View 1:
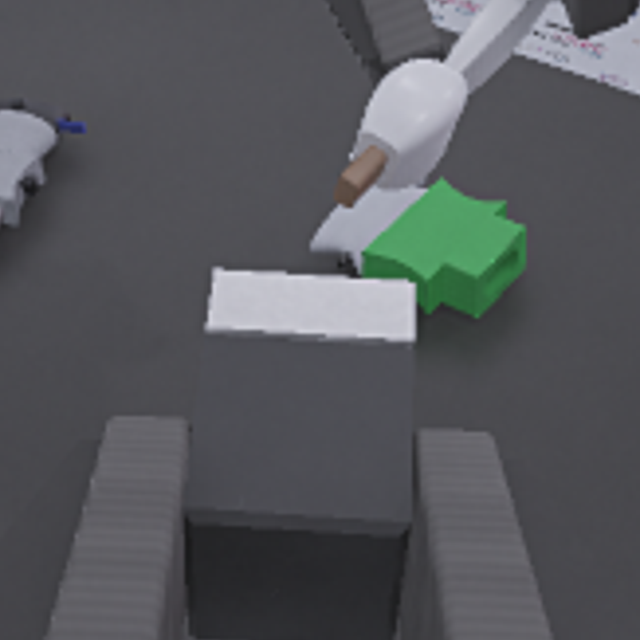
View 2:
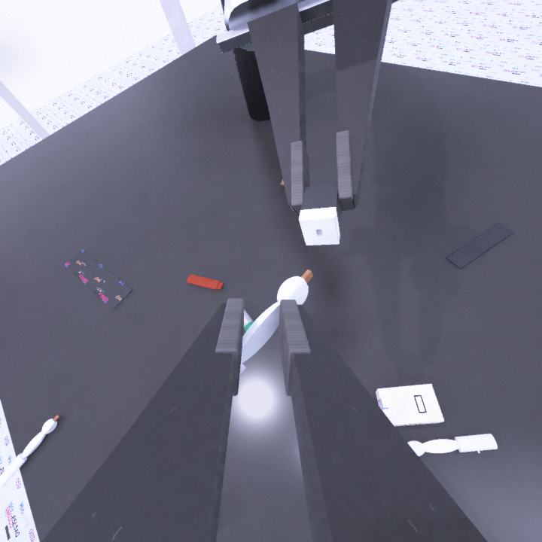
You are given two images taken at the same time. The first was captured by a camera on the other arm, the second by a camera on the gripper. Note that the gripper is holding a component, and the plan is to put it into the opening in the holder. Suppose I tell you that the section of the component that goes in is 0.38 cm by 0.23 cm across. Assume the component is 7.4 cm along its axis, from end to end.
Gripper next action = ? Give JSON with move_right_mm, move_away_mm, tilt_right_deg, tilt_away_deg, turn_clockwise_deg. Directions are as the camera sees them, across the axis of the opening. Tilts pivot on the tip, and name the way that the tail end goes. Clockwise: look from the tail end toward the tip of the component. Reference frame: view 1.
{"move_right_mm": -2.0, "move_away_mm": -2.4, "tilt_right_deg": -30, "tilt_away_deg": 0, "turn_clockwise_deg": 12}
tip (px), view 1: (345, 193)
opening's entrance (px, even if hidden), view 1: (311, 343)
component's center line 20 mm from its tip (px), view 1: (447, 84)
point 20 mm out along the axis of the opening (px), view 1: (324, 182)
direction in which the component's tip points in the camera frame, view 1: [-0.54, 0.60, -0.59]
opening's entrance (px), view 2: (319, 232)
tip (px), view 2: (310, 272)
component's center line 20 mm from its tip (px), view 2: (281, 307)
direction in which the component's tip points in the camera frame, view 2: [0.64, -0.70, 0.32]
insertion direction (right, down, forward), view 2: [0.20, -0.80, 0.57]
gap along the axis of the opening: 21.3 mm
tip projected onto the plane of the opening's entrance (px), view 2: (316, 236)
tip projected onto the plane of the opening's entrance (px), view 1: (334, 363)
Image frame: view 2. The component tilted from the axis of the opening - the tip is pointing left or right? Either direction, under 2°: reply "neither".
right
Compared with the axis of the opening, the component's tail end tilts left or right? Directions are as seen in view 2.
left
